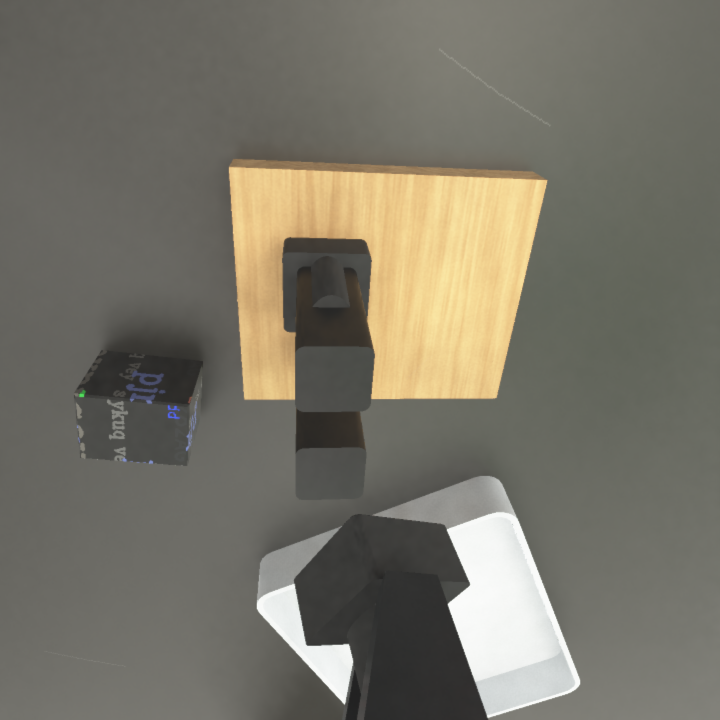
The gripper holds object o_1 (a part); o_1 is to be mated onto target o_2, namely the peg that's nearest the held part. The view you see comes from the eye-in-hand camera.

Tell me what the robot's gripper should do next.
Tilt the part's back end 10° left and 12° to the near side, pivoting on its leading end. Turn it 28° counterclockwise, as seen from its back end. Move the part 7.0 mm left and 2.0 mm to the near side. Then slide it straight on.
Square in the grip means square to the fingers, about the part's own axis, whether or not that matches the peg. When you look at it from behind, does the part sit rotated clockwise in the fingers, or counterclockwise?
clockwise
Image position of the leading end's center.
(369, 552)
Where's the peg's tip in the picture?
(330, 474)
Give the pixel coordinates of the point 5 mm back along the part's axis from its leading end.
(377, 575)
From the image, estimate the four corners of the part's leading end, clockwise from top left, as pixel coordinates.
(353, 512), (448, 523), (383, 584), (290, 581)
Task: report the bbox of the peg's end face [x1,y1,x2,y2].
[295, 447, 367, 500]
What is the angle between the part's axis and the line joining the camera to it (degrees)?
64
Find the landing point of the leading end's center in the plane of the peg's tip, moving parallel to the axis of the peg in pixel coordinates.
(360, 477)
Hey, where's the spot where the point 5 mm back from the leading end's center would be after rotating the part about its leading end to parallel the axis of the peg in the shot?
(372, 573)
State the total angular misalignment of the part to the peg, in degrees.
15
